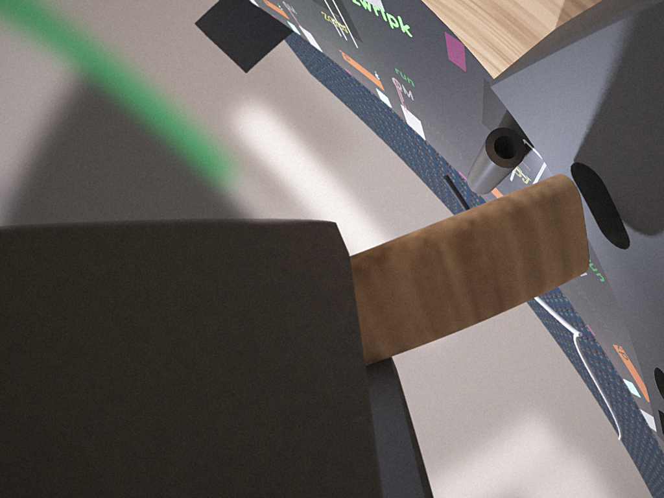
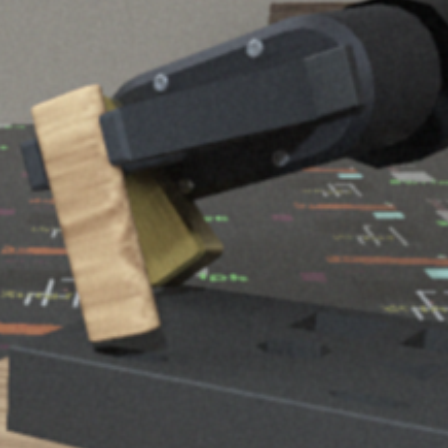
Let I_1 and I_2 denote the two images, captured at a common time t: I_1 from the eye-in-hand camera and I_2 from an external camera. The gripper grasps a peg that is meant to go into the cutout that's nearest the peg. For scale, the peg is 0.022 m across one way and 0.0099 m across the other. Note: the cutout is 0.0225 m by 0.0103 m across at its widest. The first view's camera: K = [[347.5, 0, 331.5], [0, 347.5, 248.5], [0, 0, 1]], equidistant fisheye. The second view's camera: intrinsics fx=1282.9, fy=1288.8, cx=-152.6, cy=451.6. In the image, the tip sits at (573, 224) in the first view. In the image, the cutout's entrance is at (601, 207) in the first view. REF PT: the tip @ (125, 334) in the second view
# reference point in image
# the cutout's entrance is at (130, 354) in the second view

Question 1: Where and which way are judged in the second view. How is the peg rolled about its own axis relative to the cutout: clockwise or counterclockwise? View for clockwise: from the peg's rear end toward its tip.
Clockwise

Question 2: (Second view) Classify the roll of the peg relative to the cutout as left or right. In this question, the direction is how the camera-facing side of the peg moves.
Left

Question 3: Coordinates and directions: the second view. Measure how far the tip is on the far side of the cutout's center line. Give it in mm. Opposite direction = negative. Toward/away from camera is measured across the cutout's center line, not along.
-3

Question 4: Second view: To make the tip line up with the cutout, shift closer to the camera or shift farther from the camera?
Farther

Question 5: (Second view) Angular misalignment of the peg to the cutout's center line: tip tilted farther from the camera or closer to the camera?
Closer

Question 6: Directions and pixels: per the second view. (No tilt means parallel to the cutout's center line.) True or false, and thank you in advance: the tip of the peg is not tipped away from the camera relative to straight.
True

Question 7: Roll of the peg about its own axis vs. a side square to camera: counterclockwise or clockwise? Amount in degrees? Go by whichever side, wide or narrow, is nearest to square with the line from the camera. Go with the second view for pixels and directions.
35.8° clockwise

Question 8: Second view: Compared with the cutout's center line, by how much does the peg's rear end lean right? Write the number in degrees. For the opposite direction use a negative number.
-17.3

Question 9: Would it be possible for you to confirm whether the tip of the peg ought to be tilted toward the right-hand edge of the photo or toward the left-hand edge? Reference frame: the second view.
It ought to be tilted toward the left-hand edge.
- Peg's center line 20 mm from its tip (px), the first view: (493, 260)
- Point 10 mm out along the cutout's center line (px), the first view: (571, 239)
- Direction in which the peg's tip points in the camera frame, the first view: [0.92, -0.36, -0.13]
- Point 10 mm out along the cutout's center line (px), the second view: (132, 319)
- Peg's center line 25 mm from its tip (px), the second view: (103, 247)
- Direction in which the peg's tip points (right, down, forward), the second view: [0.27, 0.95, 0.12]
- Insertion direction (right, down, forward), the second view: [0.02, 0.94, 0.34]
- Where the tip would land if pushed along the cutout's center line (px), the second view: (123, 356)
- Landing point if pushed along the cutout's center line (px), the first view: (592, 205)
